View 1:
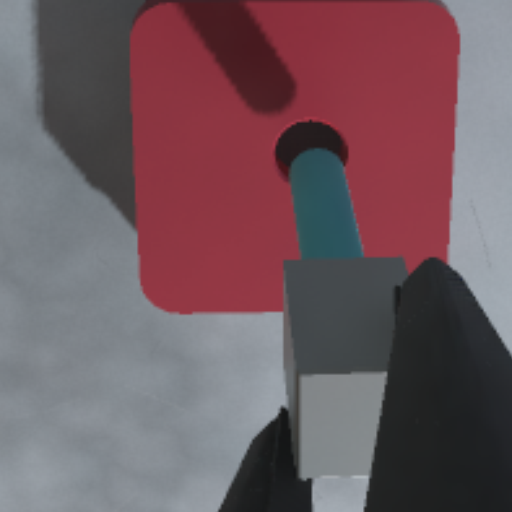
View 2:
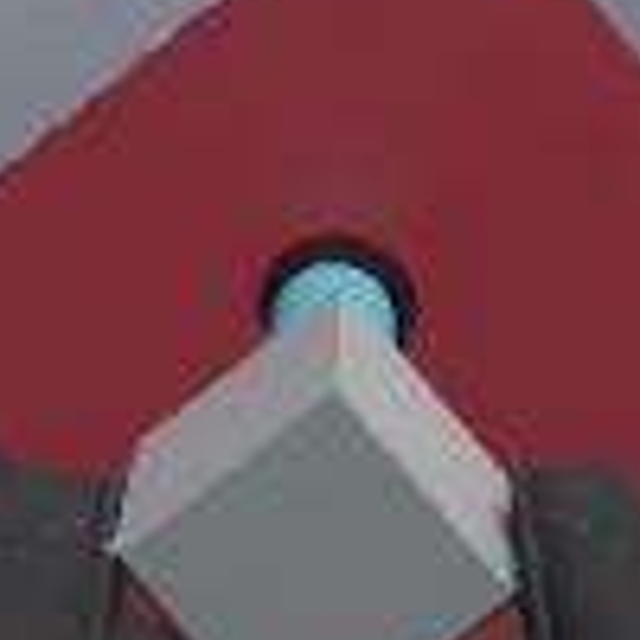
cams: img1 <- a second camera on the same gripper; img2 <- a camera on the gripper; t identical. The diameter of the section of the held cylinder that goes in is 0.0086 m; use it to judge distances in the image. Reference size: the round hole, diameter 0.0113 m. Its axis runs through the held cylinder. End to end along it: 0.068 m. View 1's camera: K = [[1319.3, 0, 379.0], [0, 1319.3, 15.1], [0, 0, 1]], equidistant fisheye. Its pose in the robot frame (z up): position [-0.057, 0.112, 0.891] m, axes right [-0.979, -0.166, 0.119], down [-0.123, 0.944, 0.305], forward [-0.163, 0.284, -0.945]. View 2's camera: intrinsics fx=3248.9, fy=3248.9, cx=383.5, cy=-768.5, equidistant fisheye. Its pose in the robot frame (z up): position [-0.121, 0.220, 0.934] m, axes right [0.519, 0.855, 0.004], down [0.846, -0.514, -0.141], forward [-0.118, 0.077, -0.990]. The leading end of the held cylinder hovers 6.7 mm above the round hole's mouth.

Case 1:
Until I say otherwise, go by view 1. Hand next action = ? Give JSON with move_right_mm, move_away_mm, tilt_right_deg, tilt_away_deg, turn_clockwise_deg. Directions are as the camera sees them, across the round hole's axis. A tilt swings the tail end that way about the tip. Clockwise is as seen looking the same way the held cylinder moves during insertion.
{"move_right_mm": -0.5, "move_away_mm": -0.6, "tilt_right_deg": 0, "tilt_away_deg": 0, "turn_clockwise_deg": 0}
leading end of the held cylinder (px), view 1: [316, 173]
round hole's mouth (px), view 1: [309, 154]
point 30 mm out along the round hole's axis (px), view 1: [325, 240]
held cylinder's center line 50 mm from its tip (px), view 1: [348, 343]
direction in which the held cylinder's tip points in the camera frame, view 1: [-0.12, -0.30, 0.95]
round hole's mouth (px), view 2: [334, 316]
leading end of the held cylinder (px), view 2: [332, 323]
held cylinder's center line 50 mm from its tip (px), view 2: [321, 493]
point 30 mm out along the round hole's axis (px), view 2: [328, 404]
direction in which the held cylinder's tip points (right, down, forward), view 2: [0.00, 0.14, 0.99]
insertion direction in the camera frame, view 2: [0.00, 0.14, 0.99]
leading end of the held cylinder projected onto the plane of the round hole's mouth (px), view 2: [333, 306]
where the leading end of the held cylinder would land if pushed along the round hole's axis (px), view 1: [313, 156]
